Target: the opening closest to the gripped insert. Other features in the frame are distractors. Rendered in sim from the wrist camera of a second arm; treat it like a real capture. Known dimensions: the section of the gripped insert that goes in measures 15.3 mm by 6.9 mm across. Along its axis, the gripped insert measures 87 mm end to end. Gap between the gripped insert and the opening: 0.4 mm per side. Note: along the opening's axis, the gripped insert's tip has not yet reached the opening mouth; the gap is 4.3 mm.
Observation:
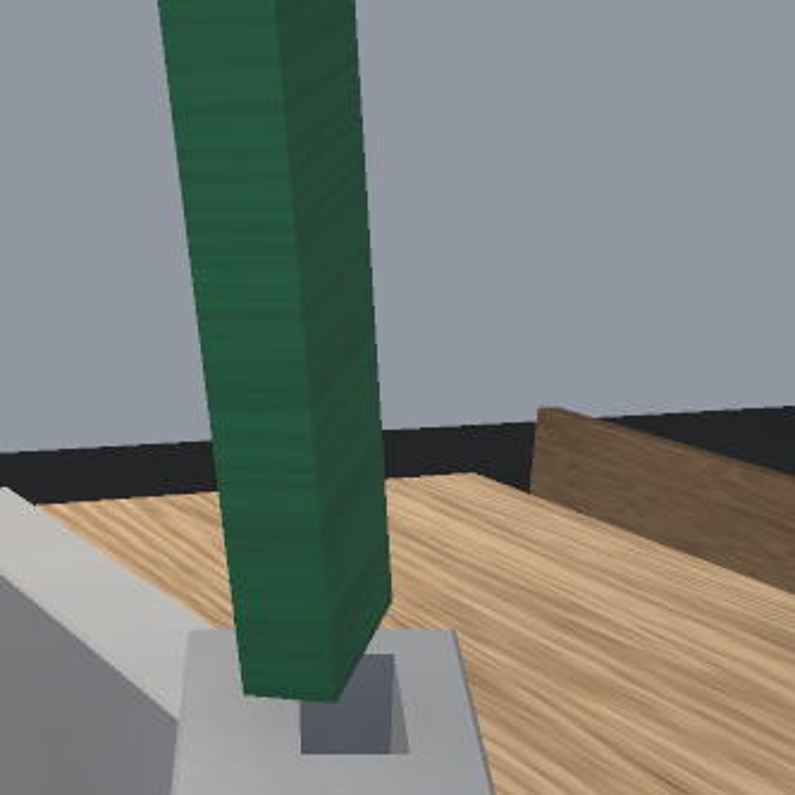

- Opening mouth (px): (350, 701)
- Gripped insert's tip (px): (321, 646)
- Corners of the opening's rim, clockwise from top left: (297, 654), (394, 654), (410, 754), (300, 754)
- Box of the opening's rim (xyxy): [297, 654, 410, 754]
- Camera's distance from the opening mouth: 11.9 cm
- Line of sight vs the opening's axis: 62 deg
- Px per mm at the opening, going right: 13.3
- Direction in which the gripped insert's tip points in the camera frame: [0.10, 0.84, 0.53]
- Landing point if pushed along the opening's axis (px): (320, 698)

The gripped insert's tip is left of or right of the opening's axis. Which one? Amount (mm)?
Left, 2.3 mm

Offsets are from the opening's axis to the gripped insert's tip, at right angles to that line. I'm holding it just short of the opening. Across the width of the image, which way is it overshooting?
To the left.

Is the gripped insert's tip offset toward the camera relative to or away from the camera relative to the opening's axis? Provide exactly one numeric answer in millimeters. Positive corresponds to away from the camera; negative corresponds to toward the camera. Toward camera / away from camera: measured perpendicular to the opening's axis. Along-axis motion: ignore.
0.4

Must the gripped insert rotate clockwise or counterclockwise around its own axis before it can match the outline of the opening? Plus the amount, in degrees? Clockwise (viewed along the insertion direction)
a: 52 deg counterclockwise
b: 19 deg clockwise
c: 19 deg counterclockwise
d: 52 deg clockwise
c

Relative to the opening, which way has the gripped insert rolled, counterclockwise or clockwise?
Clockwise

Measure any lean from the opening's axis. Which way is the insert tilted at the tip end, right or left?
Right

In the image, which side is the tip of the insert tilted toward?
Right

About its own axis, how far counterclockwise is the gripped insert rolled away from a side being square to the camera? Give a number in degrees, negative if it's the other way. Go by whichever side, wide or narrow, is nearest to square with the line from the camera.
-20

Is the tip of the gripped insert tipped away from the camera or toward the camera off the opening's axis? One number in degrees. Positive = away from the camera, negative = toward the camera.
4

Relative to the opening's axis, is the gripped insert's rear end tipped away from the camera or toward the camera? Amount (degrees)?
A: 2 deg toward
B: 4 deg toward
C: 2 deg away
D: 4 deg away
B
